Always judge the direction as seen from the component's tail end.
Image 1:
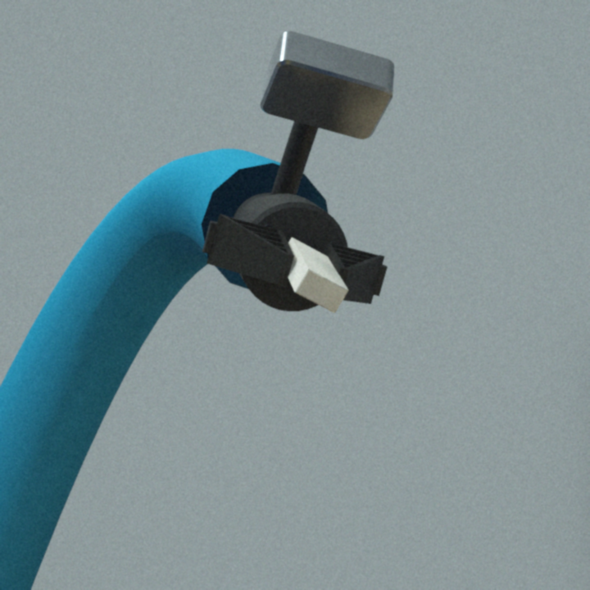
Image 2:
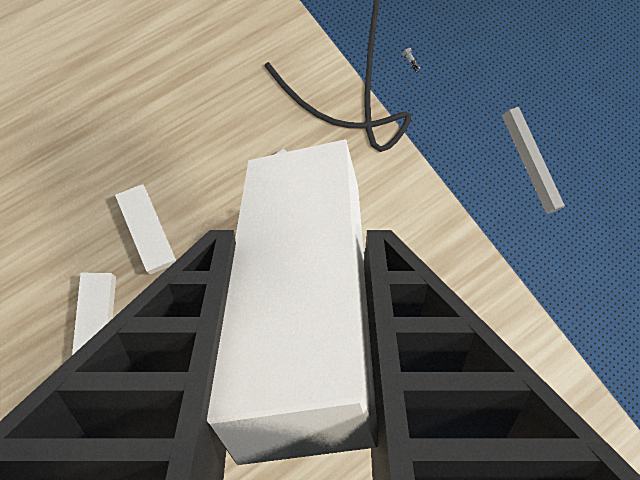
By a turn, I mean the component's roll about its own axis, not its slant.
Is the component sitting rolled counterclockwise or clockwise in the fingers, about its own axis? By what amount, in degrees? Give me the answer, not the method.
Counterclockwise, 14°
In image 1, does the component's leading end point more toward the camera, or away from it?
Toward
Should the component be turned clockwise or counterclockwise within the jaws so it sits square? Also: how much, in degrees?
Clockwise, 14°
